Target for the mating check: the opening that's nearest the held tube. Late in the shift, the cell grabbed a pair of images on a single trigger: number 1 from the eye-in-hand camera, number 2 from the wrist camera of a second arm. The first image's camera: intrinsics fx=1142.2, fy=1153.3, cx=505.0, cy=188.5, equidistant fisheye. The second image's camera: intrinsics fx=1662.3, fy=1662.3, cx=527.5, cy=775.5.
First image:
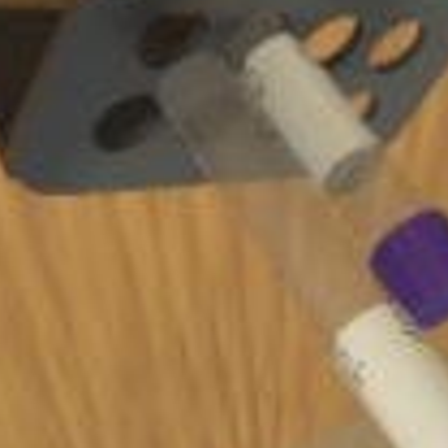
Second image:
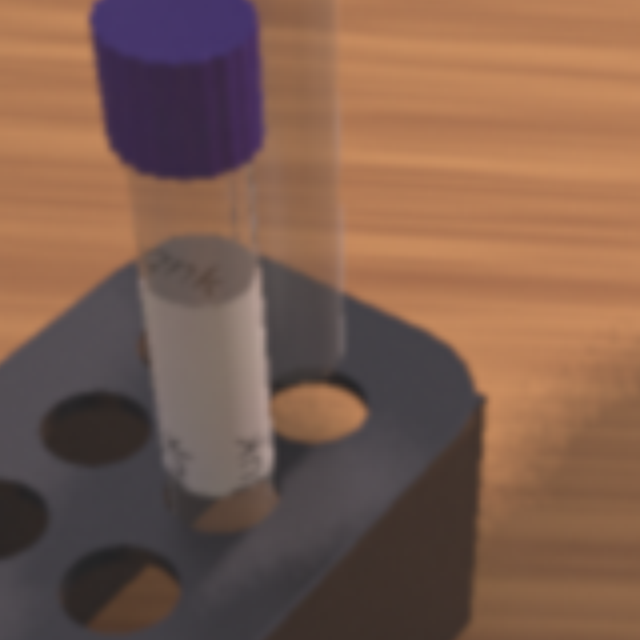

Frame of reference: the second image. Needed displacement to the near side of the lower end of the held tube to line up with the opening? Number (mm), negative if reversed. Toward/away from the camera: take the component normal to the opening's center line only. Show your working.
The second image: tip at [293, 354], opening at [313, 403]
The first image: tip at [189, 78], opening at [172, 38]
Let g be the gap along the axis, d the offset away from the second image's camera, and s the offset to the right in the second image
s ≈ -2.0 mm
In the second image it looks 5.5 mm out along the axis: 0.75 g + 0.66 d = 5.5
In the first image it looks -1.2 mm across the axis (right is positive): -0.97 d + 0.24 s = -1.2
Solving: g = 6.7 mm, d = 0.7 mm
Final answer: 0.7
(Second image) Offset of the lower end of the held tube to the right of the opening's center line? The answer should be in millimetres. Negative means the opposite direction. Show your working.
Tip at [293, 354], opening at [313, 403]
Gap along the axis ≈ 6.7 mm
Pushed straight in, it lands at [295, 399]
Its miss has a component of 17.5 px left
Scale that way ≈ 8.6 px/mm
Offset = 17.5 / 8.6 = 2.0 mm
Final answer: -2.0
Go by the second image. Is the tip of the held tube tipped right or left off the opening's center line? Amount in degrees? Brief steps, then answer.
Tip at [293, 354]
30 mm back along its center line: [282, 115]
If it were straight, that would be at [282, 115]
The difference has a component of 0.0 px right
At about 10.15 px/mm, that's 0.0 / 10.15 = 0.0 mm
Its back end leans asin(0.0 / 30) = 0° that way
Final answer: 0 degrees
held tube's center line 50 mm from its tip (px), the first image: [368, 334]
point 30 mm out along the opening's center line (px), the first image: [268, 178]
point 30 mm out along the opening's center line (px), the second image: [305, 179]
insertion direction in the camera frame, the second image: [-0.08, 0.59, 0.81]
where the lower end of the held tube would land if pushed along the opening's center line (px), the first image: [170, 49]
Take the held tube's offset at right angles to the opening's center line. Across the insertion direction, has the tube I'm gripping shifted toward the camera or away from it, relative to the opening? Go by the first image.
It has shifted away from the camera.
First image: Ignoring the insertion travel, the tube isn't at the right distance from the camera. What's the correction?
Bring it closer to the camera.
